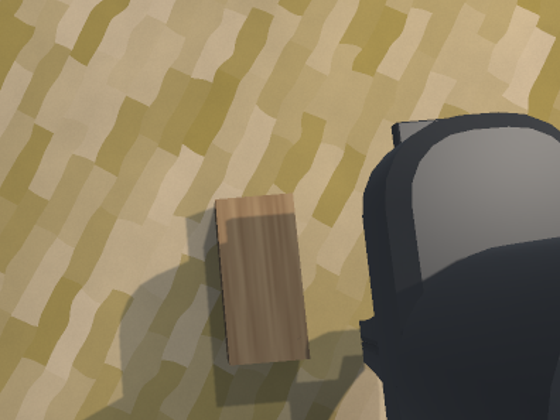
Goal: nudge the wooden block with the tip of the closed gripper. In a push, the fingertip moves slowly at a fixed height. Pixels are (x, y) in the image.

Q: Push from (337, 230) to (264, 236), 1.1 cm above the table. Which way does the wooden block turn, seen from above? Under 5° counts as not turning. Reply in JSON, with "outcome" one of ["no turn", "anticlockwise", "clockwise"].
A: {"outcome": "anticlockwise"}
